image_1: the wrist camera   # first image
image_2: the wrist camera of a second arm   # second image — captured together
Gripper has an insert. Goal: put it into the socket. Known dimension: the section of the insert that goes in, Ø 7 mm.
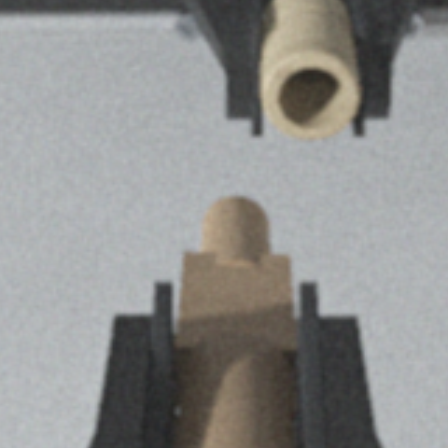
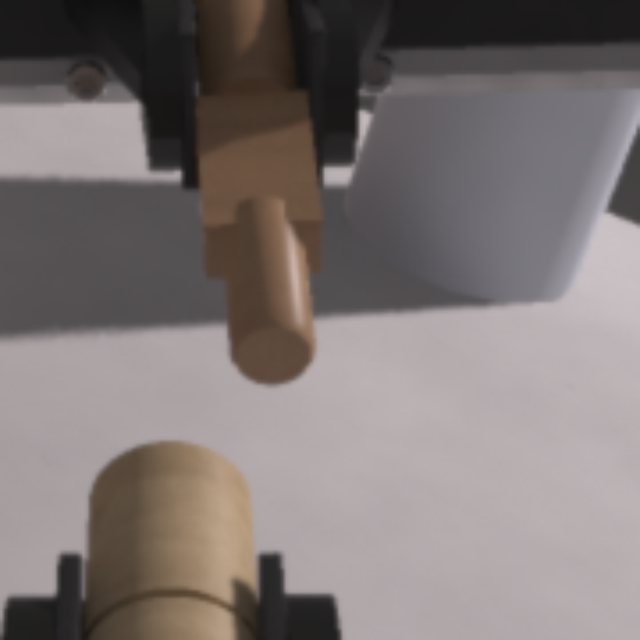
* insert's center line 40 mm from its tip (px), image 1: (235, 417)
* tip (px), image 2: (273, 356)
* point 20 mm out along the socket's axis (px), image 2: (168, 336)
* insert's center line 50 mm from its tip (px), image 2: (243, 30)
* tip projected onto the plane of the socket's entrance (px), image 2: (288, 546)
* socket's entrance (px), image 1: (311, 98)
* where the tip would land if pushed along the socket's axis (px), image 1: (239, 131)

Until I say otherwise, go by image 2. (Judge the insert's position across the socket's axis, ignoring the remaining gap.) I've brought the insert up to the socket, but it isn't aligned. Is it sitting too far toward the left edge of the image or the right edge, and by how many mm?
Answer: The right edge, 8.2 mm

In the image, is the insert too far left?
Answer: No

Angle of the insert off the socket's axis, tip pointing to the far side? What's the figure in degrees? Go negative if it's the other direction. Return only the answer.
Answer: 5

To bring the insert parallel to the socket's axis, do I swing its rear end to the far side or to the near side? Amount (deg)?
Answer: far side, 5°
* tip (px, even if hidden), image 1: (236, 223)

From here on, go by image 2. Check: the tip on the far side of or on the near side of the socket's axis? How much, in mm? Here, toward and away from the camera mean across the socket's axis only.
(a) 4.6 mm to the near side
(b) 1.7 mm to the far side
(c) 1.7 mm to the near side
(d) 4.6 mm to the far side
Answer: d

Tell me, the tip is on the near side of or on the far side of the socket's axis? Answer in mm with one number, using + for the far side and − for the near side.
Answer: 4.6
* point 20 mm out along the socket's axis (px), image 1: (316, 173)

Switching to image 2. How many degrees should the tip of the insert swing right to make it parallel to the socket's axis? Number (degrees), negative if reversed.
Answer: -1
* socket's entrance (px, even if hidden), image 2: (170, 501)
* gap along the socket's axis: 23.1 mm

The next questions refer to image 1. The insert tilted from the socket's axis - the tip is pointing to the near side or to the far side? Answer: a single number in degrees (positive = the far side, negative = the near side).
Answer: 5
